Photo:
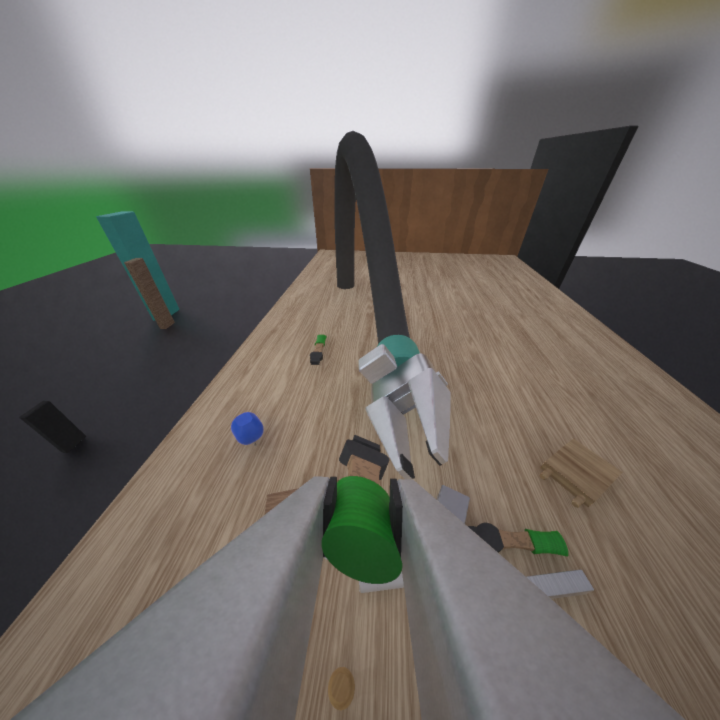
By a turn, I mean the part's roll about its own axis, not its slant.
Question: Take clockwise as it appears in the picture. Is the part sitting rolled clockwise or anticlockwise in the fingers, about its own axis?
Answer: clockwise
